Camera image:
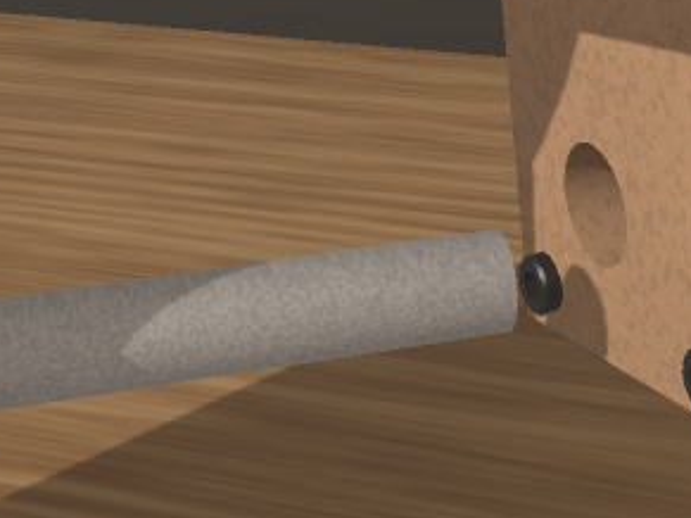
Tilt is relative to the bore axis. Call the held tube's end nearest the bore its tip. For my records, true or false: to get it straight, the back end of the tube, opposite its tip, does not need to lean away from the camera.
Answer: True
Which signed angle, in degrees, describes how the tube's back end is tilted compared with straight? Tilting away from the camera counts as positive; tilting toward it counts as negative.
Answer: +9°
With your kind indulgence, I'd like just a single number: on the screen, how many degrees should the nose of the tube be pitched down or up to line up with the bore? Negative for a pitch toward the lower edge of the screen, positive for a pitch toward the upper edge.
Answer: +7°
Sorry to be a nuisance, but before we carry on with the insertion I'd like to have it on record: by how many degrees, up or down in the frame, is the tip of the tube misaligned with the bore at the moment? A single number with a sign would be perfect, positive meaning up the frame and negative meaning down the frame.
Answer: -7°
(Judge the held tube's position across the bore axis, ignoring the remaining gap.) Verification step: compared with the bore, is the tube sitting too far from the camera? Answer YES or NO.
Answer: YES
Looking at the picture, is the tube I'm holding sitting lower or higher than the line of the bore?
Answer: lower
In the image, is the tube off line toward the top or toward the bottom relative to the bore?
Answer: Toward the bottom
